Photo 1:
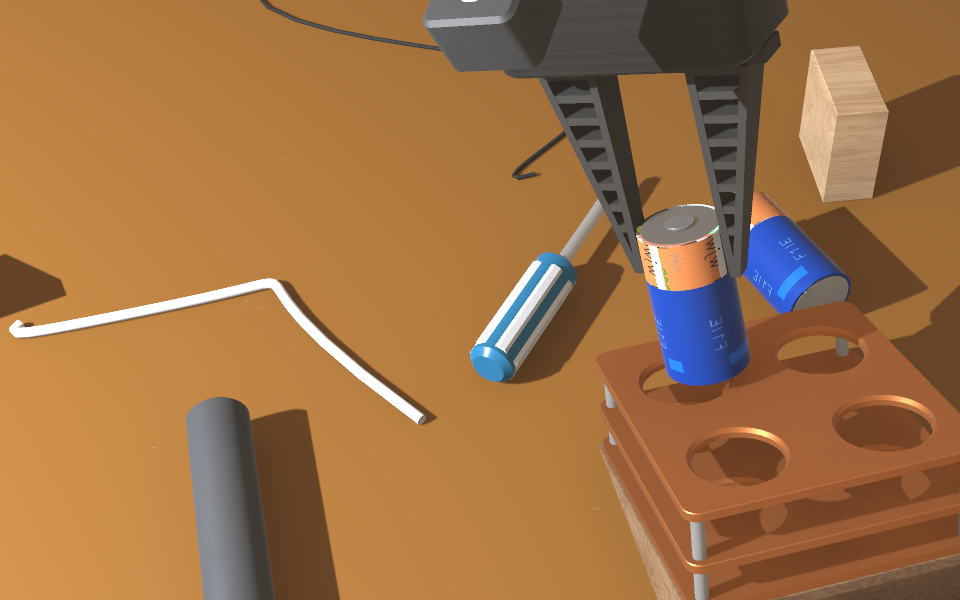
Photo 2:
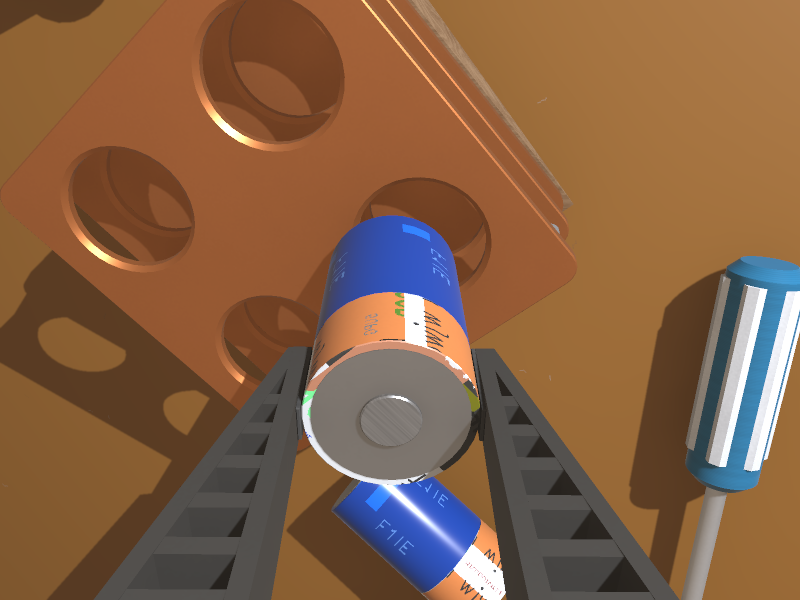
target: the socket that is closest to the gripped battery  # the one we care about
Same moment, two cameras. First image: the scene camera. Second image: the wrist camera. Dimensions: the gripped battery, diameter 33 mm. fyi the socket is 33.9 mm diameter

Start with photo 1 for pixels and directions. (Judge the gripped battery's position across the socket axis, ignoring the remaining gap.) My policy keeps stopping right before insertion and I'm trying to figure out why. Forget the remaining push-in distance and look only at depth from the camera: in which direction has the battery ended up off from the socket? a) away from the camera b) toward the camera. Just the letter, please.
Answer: a
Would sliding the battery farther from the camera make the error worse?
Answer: Yes
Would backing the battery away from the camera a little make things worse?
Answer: Yes
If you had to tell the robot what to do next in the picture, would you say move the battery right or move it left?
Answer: I'd say move it left.
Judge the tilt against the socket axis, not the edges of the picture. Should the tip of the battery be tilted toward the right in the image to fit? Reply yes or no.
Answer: no
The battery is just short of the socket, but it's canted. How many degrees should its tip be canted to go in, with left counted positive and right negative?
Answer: +7°
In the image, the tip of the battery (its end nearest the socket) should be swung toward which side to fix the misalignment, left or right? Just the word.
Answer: left
